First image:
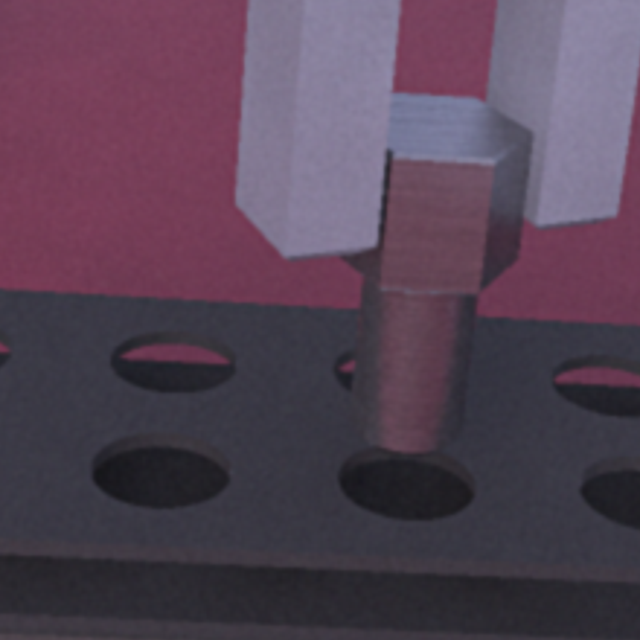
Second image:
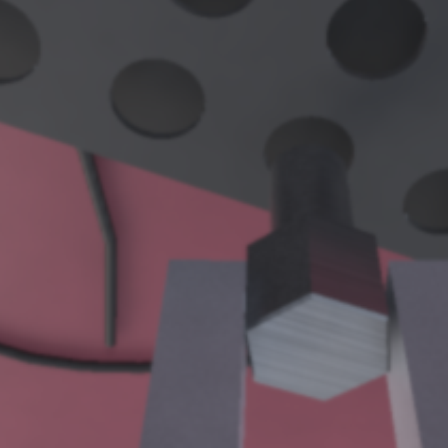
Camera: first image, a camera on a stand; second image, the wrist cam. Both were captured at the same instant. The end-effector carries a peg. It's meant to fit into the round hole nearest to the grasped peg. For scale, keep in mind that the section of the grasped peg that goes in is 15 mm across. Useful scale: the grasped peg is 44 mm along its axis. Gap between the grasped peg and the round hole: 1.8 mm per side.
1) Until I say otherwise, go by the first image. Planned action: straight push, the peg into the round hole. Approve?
Yes. It's lined up and straight, so guide it straight in.

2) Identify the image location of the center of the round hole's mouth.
[407, 481]

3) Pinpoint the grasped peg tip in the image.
[404, 435]

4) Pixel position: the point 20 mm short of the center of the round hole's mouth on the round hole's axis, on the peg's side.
[421, 348]

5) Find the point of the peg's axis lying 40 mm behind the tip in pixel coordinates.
[434, 155]

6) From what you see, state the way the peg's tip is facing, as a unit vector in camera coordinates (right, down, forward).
[-0.09, 0.92, 0.37]

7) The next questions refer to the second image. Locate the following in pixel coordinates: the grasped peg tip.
[308, 169]

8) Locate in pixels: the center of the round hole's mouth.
[309, 154]

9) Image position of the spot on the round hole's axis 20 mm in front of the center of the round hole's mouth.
[313, 219]

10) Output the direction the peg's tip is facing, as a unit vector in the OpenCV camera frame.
[0.00, -0.58, 0.81]

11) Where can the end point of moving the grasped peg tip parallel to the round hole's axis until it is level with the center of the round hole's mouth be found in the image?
[306, 149]

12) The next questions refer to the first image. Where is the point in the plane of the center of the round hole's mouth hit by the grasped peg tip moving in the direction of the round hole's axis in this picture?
[400, 477]

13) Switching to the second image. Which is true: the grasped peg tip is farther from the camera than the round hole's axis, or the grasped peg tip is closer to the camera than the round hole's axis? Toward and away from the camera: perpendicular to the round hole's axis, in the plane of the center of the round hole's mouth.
closer

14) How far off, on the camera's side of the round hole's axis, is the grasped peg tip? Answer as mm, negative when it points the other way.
1
